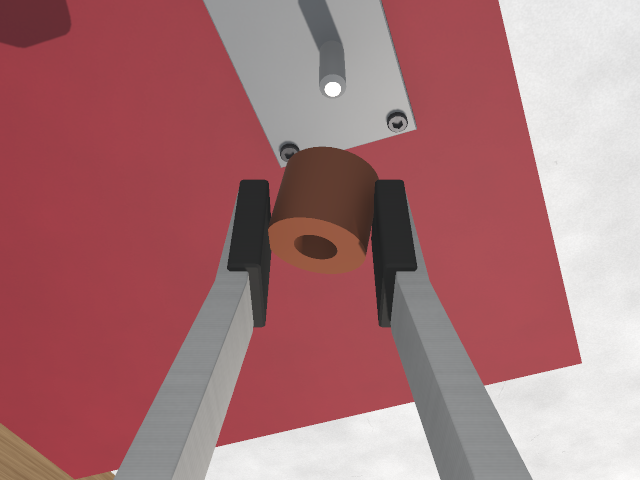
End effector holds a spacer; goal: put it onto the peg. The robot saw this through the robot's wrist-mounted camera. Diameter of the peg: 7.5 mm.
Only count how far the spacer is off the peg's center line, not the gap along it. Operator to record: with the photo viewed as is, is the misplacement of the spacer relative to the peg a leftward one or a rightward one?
Leftward
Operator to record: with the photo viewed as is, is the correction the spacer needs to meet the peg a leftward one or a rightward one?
Rightward
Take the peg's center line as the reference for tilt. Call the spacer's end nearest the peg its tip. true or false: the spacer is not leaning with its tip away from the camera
true
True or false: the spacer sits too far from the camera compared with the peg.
True
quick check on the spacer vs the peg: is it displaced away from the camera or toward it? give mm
away from the camera, 2.3 mm
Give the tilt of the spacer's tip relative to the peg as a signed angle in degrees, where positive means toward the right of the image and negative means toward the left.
+12°
